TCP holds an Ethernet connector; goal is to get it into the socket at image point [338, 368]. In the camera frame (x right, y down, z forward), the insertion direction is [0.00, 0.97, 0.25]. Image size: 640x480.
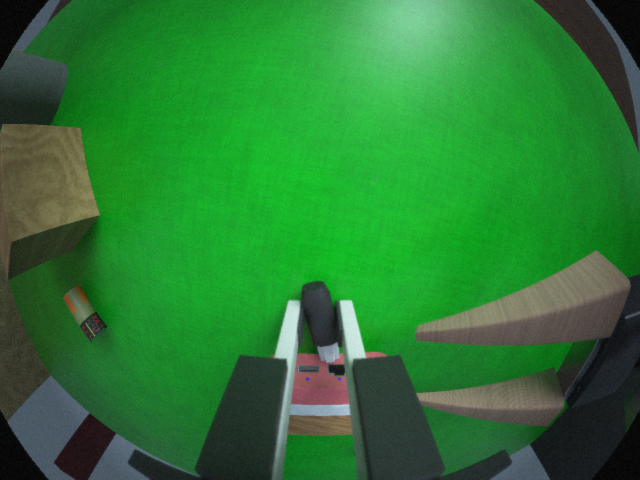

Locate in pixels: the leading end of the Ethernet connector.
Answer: [330, 356]
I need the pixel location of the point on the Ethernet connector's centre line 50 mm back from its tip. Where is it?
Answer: [313, 288]
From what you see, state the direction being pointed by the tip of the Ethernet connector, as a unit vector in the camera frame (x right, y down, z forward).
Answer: [0.19, 0.95, 0.25]
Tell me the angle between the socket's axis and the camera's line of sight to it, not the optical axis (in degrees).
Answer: 43 degrees
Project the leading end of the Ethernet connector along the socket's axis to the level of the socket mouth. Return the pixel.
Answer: [330, 359]
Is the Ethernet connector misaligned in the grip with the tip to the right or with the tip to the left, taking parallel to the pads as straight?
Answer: right
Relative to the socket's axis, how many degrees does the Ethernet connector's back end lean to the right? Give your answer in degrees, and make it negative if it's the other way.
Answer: -11
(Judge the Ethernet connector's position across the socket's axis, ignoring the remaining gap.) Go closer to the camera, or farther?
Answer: Closer.
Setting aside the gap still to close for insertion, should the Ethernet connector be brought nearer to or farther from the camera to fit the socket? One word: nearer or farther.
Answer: nearer
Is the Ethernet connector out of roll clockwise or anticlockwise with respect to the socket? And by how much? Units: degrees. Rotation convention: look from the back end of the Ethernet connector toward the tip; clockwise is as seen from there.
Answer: 0 degrees
